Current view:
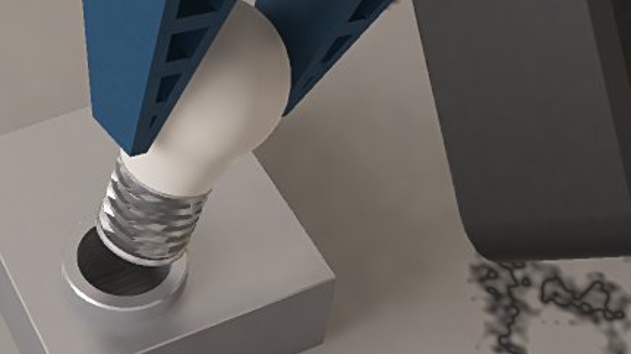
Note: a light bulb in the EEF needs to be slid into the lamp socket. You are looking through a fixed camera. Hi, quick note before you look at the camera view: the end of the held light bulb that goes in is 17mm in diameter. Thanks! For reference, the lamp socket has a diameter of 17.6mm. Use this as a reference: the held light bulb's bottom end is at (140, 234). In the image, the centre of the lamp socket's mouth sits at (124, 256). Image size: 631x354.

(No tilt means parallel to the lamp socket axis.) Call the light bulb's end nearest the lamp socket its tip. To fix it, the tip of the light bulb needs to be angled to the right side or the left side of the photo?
It needs to be angled to the right side.

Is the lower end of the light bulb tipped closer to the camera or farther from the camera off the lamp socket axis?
Closer

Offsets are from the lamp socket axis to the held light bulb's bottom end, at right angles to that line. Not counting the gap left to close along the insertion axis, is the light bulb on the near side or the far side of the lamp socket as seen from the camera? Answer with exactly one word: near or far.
near

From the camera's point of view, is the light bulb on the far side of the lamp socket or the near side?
The near side
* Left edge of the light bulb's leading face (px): (97, 224)
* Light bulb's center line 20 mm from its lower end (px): (174, 148)
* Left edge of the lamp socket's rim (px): (76, 254)
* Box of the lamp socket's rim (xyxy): [76, 217, 173, 296]
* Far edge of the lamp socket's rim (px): (126, 217)
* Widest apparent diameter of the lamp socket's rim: 97 px
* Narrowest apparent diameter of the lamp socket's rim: 78 px
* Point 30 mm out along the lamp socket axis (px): (126, 150)
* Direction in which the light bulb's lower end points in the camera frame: [-0.27, 0.76, 0.60]

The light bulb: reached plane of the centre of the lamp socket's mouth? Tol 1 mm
No
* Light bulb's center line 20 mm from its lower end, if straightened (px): (142, 161)
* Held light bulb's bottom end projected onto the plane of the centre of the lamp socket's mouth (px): (139, 271)
